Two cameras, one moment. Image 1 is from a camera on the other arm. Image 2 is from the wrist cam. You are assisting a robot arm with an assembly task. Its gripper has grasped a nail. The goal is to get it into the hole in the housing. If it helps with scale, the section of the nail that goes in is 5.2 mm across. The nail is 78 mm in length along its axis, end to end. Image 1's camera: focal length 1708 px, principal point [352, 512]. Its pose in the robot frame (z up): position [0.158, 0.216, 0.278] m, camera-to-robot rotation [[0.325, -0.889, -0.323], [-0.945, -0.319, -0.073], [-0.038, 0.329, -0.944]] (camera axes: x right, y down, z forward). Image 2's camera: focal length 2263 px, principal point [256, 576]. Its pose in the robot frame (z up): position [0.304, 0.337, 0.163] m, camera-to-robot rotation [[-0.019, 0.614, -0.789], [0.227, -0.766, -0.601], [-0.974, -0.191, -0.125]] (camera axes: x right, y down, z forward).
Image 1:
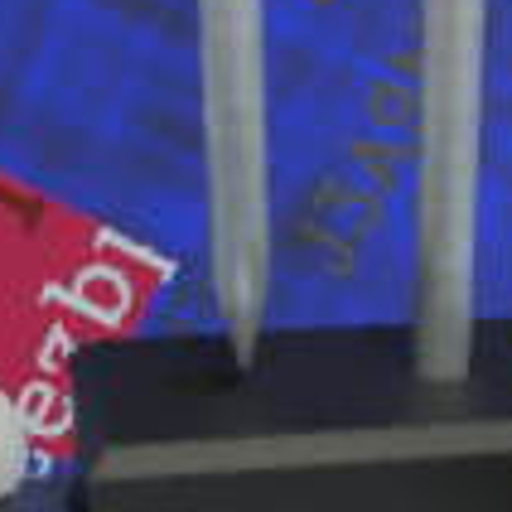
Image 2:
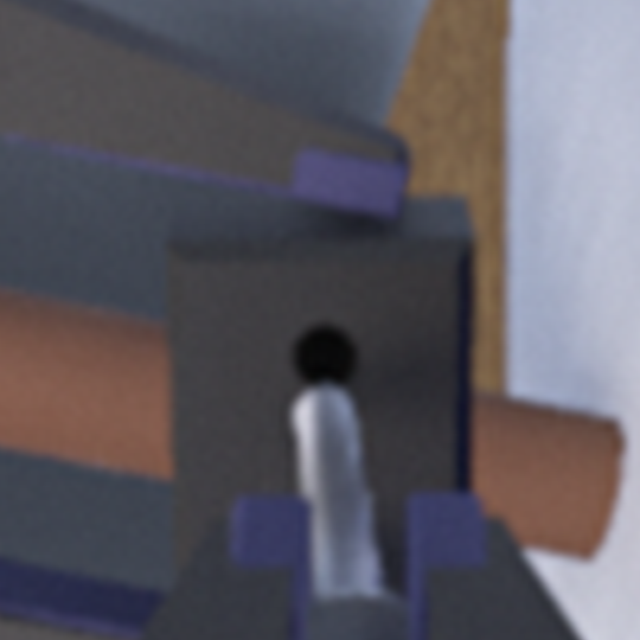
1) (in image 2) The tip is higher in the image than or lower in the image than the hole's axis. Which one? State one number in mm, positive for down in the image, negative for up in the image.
3.5
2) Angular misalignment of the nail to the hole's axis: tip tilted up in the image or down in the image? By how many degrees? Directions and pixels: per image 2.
1 degree down
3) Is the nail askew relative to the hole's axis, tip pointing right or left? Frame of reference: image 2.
left
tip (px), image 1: [243, 366]
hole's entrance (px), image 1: [204, 381]
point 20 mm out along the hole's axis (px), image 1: [198, 156]
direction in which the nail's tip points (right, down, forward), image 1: [0.01, 0.92, 0.38]
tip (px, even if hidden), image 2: [322, 395]
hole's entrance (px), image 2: [325, 357]
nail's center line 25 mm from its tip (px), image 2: [331, 462]
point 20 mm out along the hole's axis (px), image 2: [322, 409]
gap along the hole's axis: 1.3 mm
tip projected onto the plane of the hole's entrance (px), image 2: [323, 391]
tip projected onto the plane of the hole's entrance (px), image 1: [243, 379]
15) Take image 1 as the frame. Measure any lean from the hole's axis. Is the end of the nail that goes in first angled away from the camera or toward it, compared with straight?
toward
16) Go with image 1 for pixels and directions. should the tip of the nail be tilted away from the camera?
yes
